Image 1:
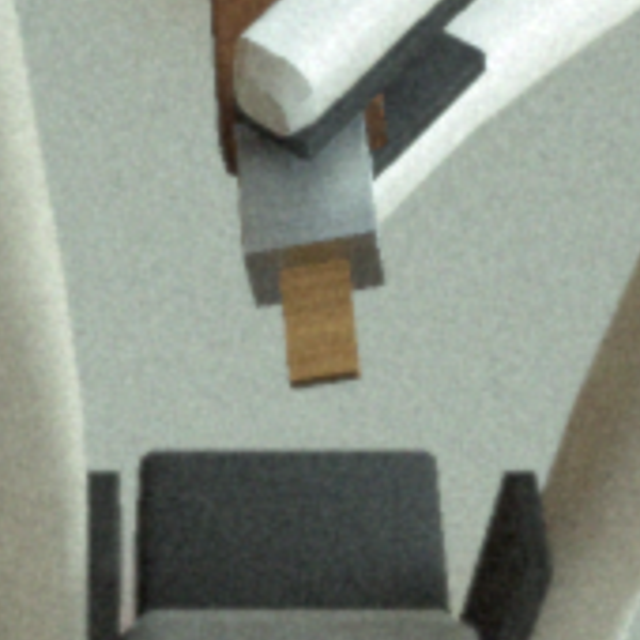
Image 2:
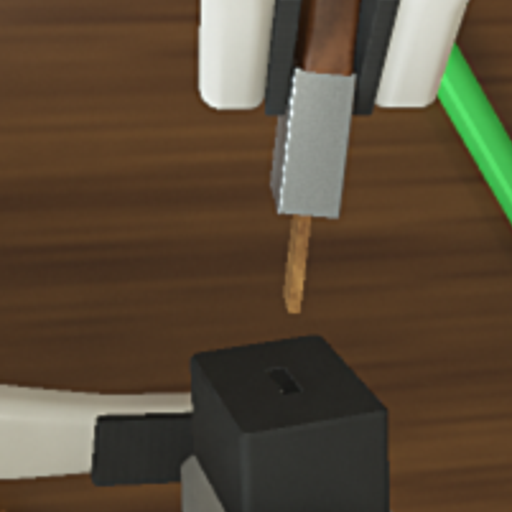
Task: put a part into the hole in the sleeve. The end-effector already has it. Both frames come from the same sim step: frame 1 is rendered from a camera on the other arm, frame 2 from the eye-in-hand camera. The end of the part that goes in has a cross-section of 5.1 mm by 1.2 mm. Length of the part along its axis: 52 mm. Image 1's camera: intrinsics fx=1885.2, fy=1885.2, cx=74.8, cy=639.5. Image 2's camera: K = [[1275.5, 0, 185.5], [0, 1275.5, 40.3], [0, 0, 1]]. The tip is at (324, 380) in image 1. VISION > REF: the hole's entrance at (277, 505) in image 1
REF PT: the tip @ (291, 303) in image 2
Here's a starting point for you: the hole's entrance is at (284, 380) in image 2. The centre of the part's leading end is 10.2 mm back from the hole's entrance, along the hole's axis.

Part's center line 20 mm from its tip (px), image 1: (306, 185)
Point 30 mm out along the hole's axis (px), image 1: (259, 164)
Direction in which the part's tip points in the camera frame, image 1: [0.00, 0.84, -0.55]
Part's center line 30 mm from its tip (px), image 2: (325, 11)
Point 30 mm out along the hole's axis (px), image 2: (277, 104)
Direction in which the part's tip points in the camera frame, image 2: [-0.10, 0.98, 0.16]
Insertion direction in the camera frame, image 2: [0.04, 0.98, 0.20]
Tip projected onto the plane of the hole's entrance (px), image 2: (293, 396)
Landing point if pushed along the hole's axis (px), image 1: (333, 503)
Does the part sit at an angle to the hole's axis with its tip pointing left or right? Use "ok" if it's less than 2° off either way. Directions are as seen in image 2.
Left
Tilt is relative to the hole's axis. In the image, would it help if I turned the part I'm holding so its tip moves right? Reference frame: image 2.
Yes
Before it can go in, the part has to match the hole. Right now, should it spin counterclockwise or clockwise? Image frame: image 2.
counterclockwise
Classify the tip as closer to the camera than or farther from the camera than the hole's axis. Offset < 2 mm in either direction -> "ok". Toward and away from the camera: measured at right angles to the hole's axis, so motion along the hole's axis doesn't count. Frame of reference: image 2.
Closer
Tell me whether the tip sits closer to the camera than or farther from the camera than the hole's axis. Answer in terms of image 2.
Closer
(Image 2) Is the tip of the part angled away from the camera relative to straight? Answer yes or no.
no
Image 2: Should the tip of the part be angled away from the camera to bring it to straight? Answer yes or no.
yes
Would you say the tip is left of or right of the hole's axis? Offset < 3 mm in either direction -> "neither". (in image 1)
Right
